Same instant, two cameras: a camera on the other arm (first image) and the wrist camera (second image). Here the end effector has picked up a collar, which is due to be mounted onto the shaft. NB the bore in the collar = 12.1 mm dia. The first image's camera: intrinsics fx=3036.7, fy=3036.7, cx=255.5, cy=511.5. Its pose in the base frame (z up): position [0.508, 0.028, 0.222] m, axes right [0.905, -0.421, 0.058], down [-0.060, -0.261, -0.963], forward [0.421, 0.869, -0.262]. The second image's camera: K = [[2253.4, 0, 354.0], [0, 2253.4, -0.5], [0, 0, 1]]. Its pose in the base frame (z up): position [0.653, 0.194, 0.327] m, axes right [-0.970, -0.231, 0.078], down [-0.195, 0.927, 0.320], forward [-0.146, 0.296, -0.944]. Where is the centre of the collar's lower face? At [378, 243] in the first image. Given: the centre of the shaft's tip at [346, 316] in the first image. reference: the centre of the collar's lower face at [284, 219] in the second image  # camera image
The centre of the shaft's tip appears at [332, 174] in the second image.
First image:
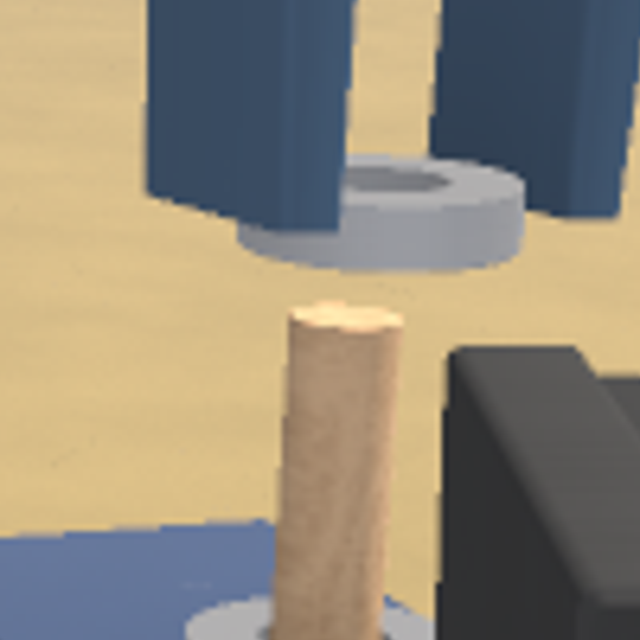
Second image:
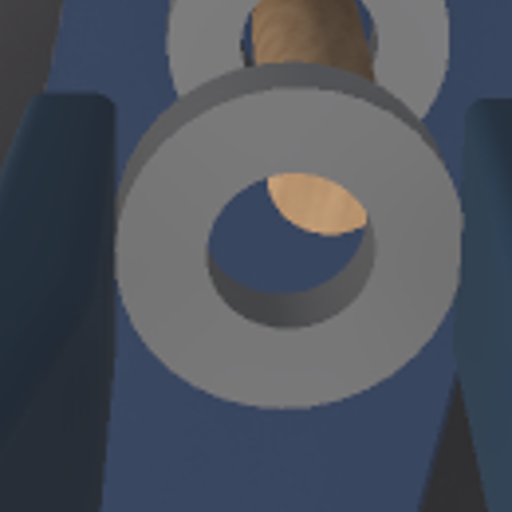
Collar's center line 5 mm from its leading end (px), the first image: [380, 187]
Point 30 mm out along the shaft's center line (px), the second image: [364, 360]
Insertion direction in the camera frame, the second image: [-0.08, -0.32, 0.94]
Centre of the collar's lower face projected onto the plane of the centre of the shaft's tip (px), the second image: [281, 187]
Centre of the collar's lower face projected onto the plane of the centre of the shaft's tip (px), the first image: [373, 311]
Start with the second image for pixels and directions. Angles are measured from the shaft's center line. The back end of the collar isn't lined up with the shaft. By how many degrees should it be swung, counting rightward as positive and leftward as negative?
-2°
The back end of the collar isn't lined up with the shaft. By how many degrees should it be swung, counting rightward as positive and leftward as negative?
-2°
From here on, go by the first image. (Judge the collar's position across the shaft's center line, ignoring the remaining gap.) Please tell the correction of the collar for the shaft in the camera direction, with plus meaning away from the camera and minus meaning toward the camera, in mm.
-3 mm
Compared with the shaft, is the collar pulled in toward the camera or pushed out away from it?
Pushed out
